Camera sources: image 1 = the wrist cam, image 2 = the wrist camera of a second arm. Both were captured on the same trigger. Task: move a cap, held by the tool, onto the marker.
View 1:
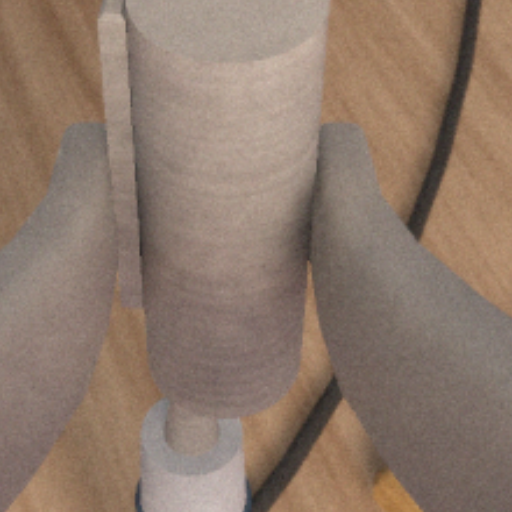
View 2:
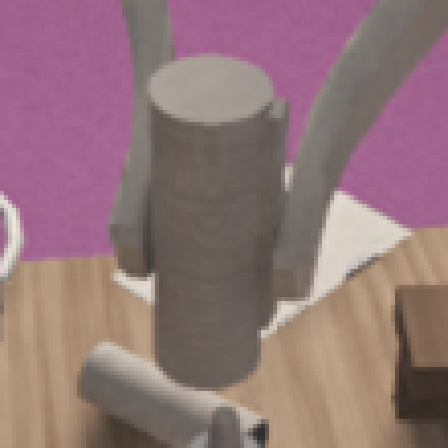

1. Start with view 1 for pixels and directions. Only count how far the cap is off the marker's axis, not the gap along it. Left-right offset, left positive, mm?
-4.1 mm

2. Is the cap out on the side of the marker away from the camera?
No
